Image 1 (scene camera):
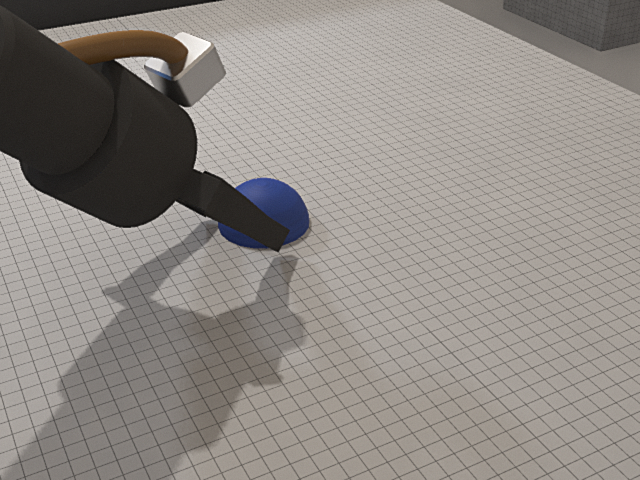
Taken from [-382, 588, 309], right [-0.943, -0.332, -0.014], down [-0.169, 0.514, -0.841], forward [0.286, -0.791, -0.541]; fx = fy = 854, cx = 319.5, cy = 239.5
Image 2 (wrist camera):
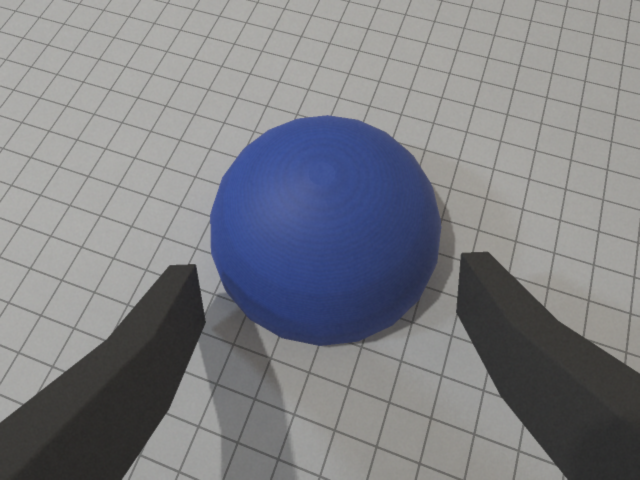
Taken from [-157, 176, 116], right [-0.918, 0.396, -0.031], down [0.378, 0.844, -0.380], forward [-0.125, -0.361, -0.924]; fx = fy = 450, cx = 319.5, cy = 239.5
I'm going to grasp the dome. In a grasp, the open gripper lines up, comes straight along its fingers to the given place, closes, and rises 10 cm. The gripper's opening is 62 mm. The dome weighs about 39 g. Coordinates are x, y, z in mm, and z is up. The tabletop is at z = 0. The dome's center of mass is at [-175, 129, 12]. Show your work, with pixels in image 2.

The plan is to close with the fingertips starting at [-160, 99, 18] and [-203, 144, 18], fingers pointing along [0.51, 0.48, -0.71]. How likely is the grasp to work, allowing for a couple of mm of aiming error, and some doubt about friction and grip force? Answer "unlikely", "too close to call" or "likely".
Open fingertips: [227, 128] and [456, 209]
Their height above the table: 18 mm
Way in: clear.
The fingers overlap it by 11 mm from their tips.
They meet a corner or a slope.
That's too steep for friction to hold.
Answer: unlikely
